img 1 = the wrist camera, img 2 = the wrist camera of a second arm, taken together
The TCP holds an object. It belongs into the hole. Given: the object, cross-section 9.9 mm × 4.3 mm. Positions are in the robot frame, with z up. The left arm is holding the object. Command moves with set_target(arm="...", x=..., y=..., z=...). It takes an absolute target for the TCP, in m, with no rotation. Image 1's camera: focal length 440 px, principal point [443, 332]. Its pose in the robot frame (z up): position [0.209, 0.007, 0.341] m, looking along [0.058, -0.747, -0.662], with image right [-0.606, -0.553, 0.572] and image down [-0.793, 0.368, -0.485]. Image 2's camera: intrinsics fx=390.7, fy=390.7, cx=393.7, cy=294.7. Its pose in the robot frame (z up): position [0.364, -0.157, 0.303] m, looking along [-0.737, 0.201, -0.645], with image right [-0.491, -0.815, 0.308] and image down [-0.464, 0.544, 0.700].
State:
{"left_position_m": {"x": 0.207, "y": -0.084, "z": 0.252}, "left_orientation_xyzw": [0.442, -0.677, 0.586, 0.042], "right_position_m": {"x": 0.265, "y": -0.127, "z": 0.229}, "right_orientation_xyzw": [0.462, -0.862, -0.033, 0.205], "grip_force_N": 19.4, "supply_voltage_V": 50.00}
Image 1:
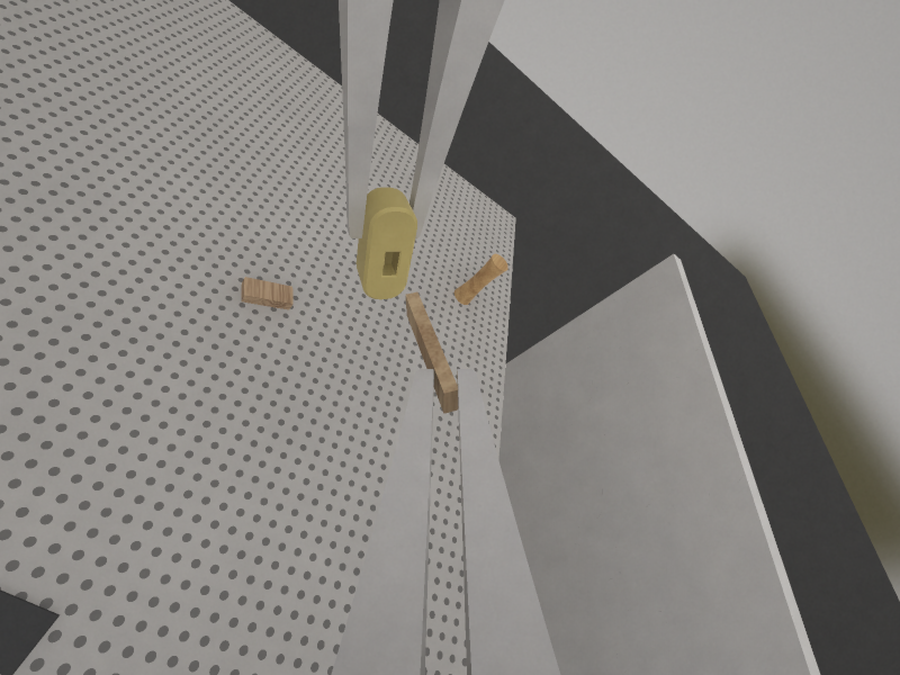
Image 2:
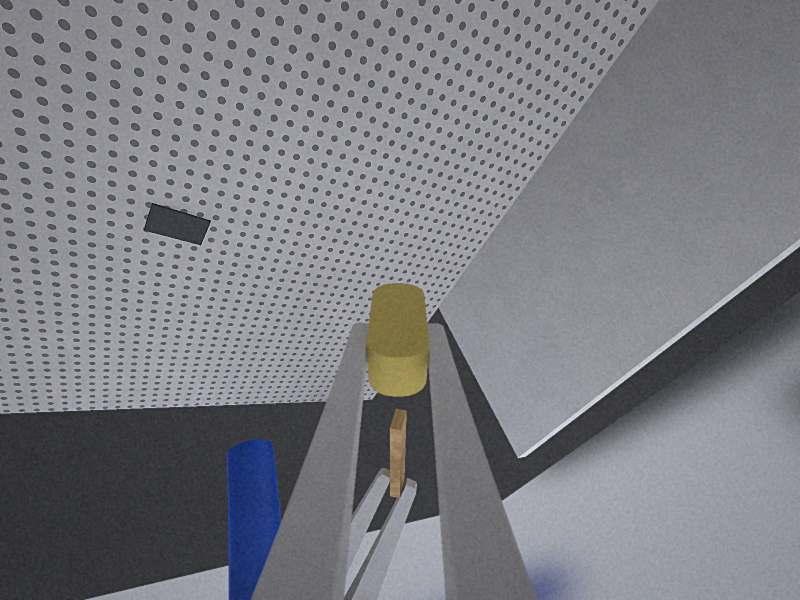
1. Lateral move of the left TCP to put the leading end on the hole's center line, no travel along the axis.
set_target(arm="left", x=0.205, y=-0.085, z=0.247)
